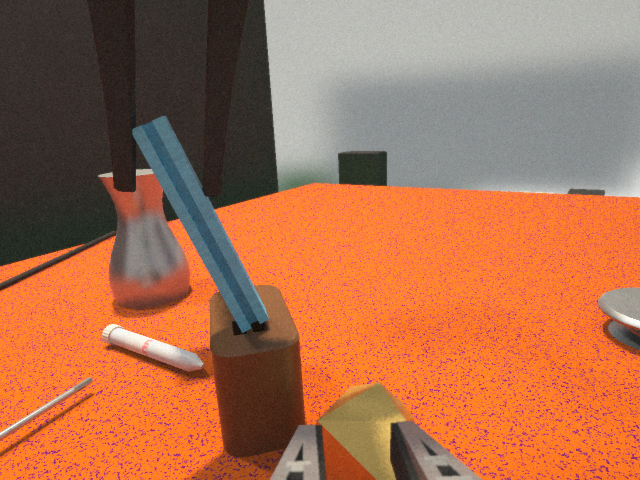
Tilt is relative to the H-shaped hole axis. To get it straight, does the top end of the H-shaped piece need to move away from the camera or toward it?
Away

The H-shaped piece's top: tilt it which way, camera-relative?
Away from the camera.

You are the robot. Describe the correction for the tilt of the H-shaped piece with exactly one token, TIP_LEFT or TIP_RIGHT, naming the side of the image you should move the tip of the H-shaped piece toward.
TIP_LEFT

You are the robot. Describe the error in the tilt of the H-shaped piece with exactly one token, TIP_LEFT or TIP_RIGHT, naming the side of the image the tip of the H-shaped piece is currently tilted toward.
TIP_RIGHT

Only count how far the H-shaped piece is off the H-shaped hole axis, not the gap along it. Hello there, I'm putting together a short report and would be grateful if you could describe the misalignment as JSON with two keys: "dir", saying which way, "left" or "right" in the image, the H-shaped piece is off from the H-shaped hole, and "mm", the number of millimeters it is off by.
{"dir": "right", "mm": 2.4}
